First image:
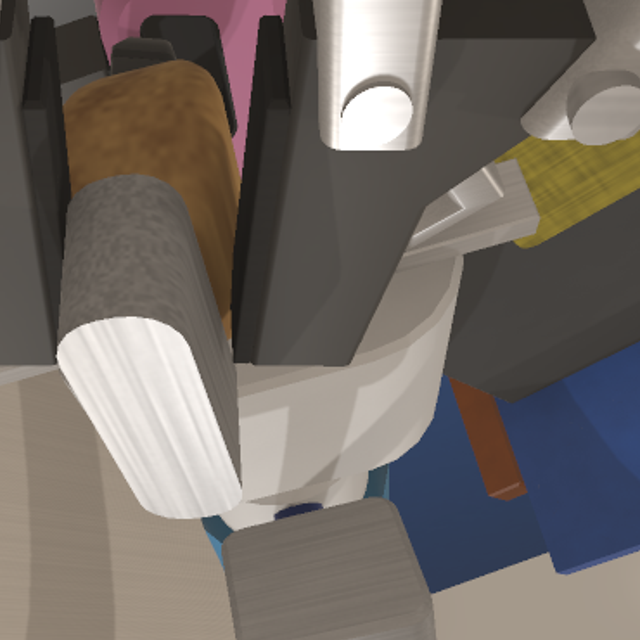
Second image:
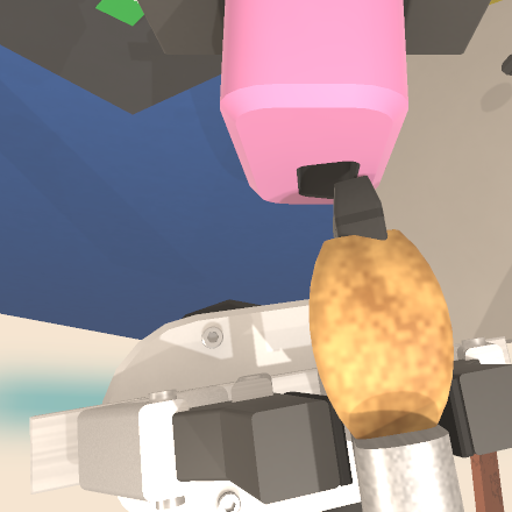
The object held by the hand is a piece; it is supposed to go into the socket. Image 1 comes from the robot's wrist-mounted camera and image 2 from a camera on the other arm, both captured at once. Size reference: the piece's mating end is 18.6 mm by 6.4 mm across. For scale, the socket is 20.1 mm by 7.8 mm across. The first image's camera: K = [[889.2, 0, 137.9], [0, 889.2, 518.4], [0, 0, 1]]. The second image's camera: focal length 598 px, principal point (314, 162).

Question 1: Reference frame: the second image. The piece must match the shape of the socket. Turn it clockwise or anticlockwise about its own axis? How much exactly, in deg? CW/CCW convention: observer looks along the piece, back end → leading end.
Clockwise, 1°
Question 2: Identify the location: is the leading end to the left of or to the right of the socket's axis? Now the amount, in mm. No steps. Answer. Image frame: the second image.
Right, 3.3 mm
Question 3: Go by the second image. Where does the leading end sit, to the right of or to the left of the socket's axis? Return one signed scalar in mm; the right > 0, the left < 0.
3.3
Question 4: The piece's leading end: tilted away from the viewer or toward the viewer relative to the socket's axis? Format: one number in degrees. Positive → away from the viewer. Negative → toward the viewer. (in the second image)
-1
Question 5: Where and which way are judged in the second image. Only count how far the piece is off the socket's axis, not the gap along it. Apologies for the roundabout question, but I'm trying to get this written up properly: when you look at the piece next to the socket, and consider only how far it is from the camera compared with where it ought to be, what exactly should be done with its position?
Move it closer to the camera
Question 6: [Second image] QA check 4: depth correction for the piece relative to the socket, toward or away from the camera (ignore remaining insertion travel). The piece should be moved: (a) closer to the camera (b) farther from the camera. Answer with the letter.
a
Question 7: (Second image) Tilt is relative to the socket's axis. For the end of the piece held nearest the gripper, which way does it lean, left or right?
right
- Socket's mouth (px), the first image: (193, 90)
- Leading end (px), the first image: (161, 86)
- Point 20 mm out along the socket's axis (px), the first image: (224, 208)
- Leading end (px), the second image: (349, 190)
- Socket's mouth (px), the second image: (326, 182)
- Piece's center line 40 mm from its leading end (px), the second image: (401, 485)
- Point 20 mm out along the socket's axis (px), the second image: (327, 324)
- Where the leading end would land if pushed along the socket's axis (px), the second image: (349, 186)
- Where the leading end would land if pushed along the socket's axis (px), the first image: (160, 83)
